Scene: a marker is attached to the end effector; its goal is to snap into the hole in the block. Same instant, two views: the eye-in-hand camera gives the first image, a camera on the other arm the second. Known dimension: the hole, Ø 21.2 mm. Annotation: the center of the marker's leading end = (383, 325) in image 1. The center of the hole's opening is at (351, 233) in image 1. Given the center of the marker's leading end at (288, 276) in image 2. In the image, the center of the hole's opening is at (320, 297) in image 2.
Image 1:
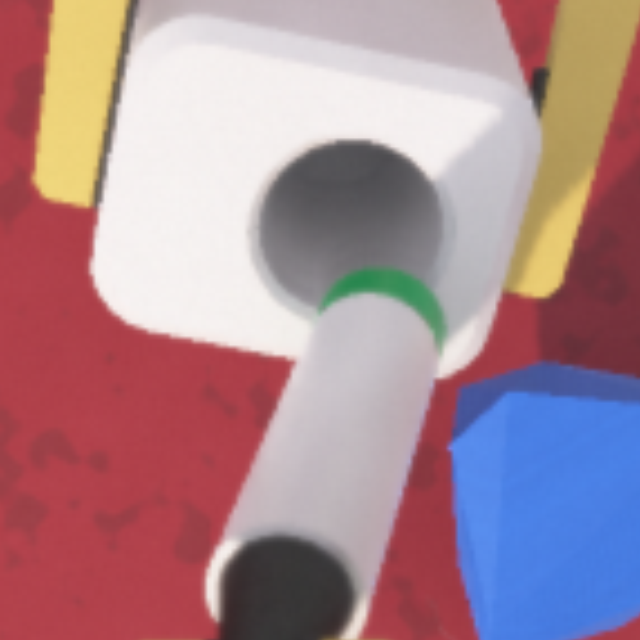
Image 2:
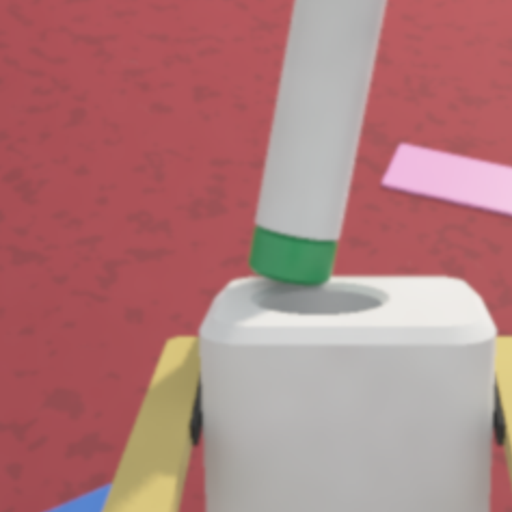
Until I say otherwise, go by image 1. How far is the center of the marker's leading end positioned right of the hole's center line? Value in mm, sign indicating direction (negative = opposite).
2.3

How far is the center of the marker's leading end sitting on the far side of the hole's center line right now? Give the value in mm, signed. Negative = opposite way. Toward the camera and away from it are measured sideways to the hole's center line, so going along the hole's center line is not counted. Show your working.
Image 1: leading end at (383, 325), hole at (351, 233)
Image 2: leading end at (288, 276), hole at (320, 297)
Let g be the gap along the axis, d the offset away from image 1's camera, and s the offset to the right in image 1
s ≈ 2.3 mm
In image 1 it looks 10.8 mm out along the axis: 0.37 g + 0.93 d - 0.01 s = 10.8
In image 2 it looks 3.8 mm out along the axis: 0.97 g + 0.23 d - 0.08 s = 3.8
Solving: g = 1.5 mm, d = 11.0 mm
So: 11.0

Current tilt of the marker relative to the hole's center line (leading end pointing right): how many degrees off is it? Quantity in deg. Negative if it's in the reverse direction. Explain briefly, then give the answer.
Leading end at (383, 325)
50 mm back along its center line: (306, 538)
If it were straight, that would be at (411, 542)
The difference has a component of 103.6 px left
At about 10.44 px/mm, that's 103.6 / 10.44 = 9.9 mm
Its tail end leans asin(9.9 / 50) = 11° that way, so its leading end points right
So: 11
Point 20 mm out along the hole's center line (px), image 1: (359, 304)
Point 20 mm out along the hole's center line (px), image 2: (319, 180)
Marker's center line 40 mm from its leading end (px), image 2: (331, 50)
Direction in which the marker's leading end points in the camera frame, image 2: [-0.20, 0.96, 0.21]
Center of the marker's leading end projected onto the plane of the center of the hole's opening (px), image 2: (288, 284)
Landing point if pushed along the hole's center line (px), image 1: (382, 319)

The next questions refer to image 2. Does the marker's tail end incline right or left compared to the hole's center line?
Right

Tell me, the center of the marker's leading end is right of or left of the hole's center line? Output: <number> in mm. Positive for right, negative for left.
-5.6

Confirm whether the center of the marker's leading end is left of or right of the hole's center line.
Left
